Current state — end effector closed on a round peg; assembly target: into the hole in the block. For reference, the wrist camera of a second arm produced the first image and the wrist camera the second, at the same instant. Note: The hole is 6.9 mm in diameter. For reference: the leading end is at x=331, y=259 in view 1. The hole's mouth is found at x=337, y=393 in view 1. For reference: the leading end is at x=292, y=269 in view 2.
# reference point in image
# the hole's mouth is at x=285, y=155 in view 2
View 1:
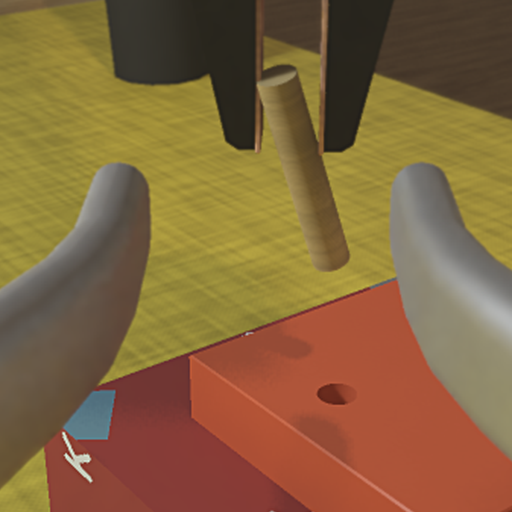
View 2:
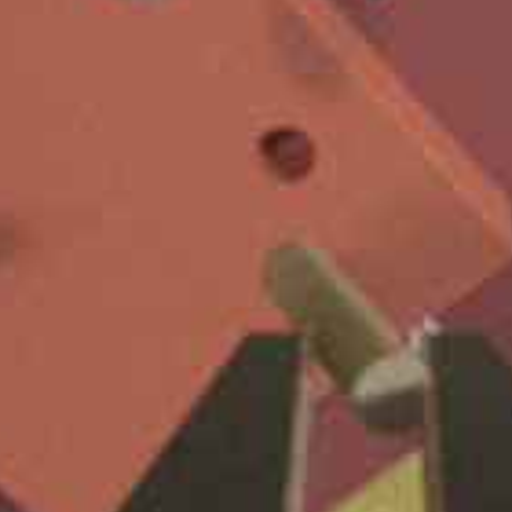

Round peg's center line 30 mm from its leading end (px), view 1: x=283, y=101
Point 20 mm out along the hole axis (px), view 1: x=339, y=287
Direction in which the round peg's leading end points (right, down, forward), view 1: [0.26, 0.79, 0.56]
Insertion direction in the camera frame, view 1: [0.00, 0.92, 0.40]
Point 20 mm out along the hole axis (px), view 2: x=279, y=239
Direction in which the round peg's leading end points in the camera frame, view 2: [-0.26, -0.15, 0.95]
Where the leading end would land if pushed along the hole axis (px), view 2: x=298, y=162
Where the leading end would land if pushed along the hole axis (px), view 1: x=328, y=391
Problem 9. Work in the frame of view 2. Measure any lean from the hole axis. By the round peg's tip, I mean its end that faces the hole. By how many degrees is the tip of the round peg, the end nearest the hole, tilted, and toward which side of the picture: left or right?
13° to the left
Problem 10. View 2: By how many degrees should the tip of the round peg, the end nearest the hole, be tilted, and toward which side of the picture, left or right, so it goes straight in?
13° to the right
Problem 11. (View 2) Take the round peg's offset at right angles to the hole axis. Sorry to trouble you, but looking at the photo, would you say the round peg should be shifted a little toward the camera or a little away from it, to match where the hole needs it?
toward
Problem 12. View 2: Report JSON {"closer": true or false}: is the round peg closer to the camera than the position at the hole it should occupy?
{"closer": false}
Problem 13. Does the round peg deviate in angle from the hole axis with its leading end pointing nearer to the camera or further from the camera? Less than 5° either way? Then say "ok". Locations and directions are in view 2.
Further
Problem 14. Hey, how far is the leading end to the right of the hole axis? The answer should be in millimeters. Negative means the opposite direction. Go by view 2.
1.4
